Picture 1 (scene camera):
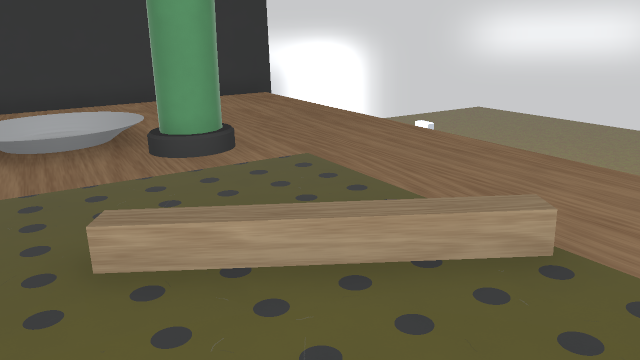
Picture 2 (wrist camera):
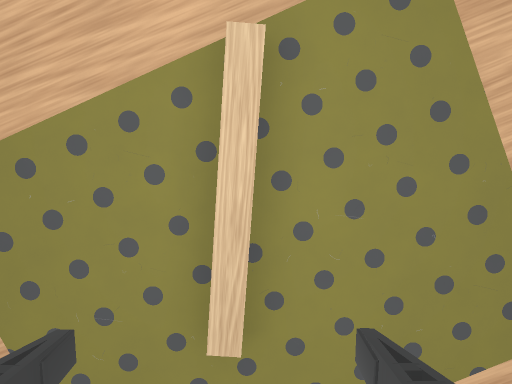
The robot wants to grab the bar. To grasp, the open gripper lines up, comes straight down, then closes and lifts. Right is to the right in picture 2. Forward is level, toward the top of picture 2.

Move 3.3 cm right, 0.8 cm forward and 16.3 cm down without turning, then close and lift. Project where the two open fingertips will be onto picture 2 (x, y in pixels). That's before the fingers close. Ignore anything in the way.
(228, 211) and (335, 211)

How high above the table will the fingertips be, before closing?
0.8 cm

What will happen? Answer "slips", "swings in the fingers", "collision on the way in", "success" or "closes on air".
collision on the way in

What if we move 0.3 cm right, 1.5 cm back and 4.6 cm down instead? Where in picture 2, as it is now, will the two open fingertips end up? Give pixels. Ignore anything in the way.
(138, 316) and (328, 315)

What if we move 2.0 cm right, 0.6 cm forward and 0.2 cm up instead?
(140, 328) and (427, 327)

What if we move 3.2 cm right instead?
(186, 345) and (463, 343)

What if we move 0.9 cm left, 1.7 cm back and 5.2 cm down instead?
(116, 314) and (298, 314)

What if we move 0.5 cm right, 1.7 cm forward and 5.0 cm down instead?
(145, 240) and (334, 240)
